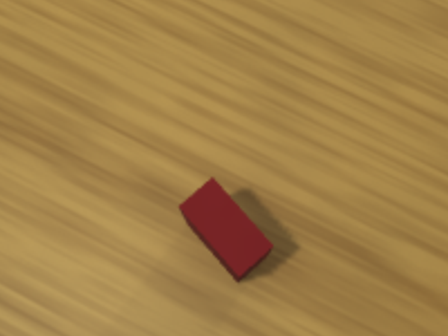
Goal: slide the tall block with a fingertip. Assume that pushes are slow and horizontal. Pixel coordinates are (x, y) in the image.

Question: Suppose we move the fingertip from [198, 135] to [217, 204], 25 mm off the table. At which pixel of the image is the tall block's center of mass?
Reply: [226, 234]

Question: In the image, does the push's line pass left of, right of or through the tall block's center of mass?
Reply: Through it

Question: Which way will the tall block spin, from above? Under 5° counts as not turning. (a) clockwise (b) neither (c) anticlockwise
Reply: b
